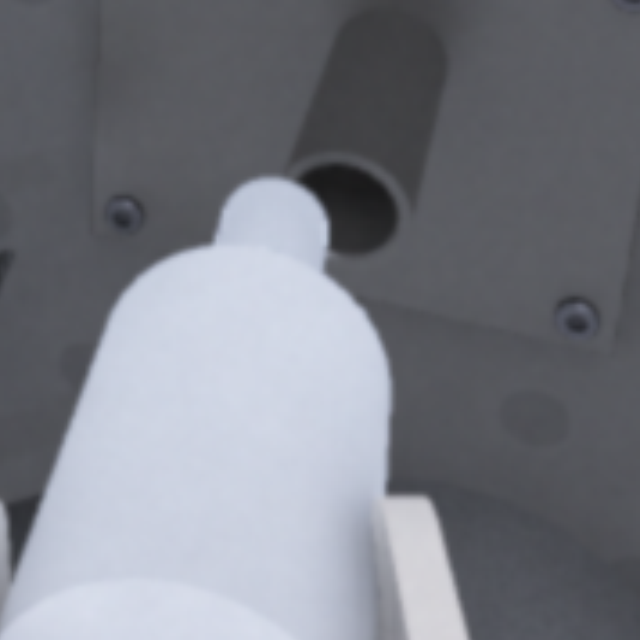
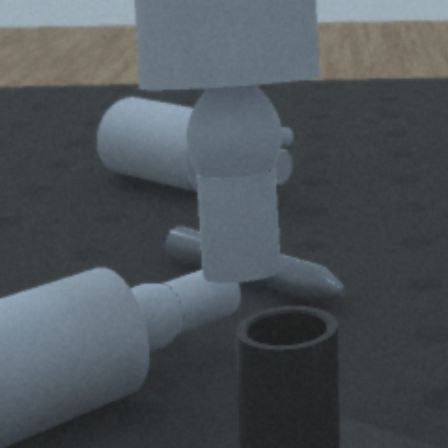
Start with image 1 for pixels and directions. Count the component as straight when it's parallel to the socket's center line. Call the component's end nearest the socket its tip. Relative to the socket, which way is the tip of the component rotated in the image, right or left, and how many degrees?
Left, 4 degrees
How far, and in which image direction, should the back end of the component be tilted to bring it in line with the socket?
4° to the left
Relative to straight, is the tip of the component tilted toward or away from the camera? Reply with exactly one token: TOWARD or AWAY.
AWAY
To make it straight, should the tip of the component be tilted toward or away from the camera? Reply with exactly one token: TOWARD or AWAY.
TOWARD
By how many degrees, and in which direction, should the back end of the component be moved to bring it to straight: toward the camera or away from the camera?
8°, away from the camera
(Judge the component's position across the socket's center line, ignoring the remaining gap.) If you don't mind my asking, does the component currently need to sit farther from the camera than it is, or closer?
farther
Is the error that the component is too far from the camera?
No
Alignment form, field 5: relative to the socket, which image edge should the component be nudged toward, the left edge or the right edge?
Right edge
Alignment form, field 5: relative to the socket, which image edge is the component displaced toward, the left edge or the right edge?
Left edge
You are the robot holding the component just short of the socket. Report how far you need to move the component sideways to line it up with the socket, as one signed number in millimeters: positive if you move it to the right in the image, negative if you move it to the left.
+6.5 mm
